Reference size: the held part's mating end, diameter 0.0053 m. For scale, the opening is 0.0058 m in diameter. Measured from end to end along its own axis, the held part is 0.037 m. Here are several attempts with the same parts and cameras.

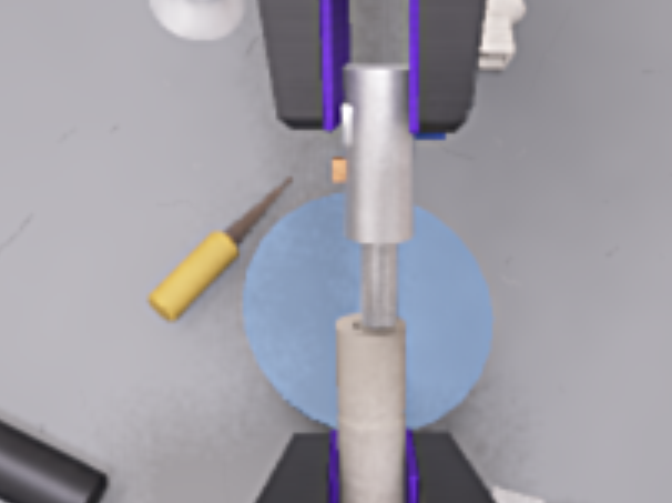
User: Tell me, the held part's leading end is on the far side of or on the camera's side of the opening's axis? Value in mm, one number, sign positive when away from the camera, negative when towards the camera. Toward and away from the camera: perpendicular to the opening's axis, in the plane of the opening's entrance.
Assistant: -7.4

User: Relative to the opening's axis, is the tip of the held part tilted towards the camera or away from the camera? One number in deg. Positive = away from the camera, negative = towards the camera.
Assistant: -2

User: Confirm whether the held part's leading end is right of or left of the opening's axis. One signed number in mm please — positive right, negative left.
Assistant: 1.3

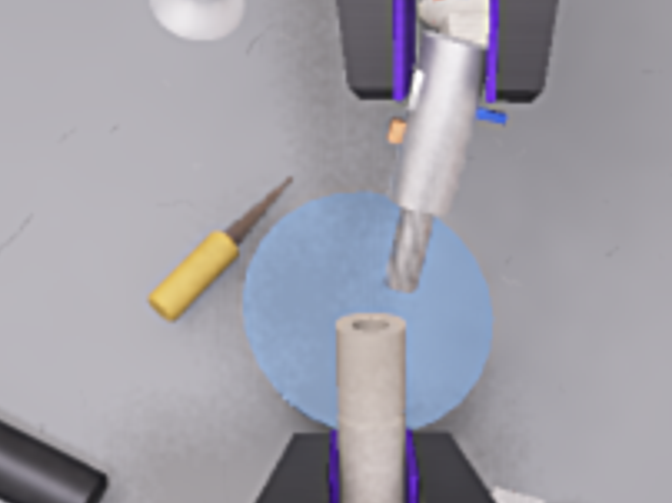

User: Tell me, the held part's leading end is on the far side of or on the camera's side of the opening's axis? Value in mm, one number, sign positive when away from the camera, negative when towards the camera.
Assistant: -2.6

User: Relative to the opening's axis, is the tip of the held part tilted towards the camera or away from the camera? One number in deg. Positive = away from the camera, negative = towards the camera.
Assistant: 2

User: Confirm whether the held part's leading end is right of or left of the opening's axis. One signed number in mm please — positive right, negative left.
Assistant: 4.6

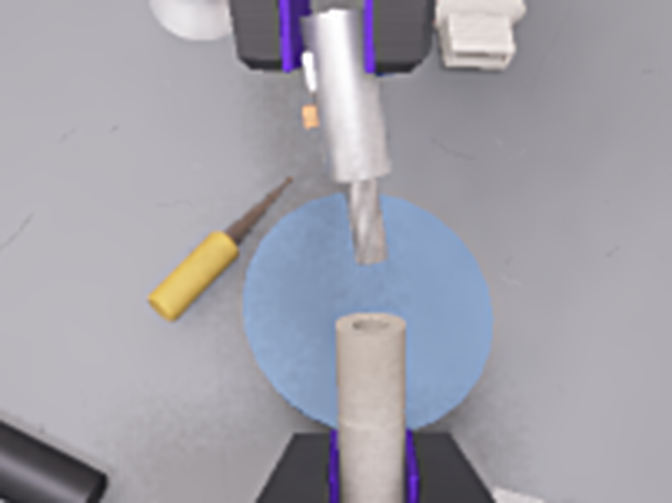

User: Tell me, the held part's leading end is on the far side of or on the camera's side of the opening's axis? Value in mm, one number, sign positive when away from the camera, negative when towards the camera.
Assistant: 1.8

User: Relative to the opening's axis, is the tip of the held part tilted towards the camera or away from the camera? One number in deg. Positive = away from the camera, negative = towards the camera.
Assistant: -4

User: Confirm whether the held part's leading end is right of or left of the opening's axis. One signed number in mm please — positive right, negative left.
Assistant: 0.3
